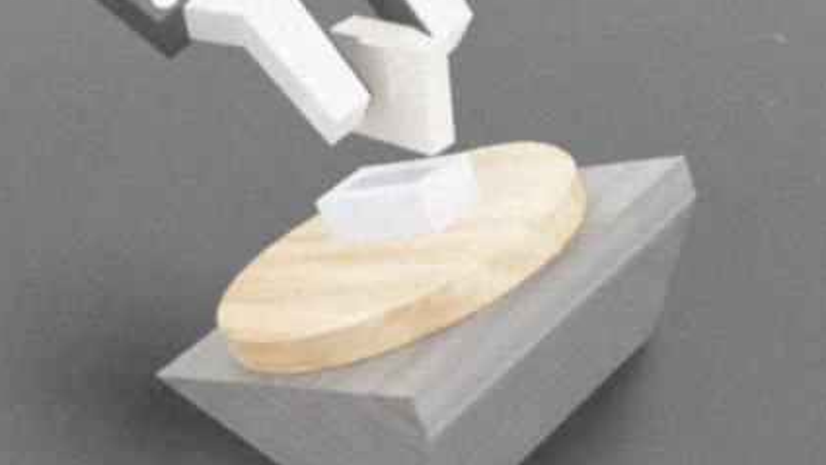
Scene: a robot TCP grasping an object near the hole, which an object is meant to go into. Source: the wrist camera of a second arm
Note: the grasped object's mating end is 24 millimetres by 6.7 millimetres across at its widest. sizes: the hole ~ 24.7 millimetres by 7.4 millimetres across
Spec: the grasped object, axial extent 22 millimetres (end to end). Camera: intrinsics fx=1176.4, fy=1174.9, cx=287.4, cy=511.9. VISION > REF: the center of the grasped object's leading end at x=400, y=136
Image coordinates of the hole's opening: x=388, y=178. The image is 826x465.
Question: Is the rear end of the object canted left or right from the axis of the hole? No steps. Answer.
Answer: Right
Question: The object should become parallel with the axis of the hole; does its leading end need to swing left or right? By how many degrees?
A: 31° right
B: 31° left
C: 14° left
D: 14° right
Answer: D
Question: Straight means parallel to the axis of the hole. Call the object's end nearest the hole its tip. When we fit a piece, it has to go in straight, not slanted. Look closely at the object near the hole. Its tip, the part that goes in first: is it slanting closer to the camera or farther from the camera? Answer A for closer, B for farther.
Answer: B
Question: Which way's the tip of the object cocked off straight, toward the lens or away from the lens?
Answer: Away
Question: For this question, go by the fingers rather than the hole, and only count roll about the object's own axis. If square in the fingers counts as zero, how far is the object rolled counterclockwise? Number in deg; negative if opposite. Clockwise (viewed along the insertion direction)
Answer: 19
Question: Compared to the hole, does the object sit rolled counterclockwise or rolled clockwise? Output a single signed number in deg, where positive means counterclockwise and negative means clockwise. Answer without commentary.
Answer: -2
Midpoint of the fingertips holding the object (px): x=398, y=83
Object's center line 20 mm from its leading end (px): x=389, y=41
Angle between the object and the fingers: 43°
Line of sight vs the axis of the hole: 75°
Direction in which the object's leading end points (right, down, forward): [0.18, 0.72, 0.67]
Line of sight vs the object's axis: 64°
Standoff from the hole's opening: 6.0 mm
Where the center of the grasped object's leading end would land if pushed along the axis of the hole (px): x=411, y=163
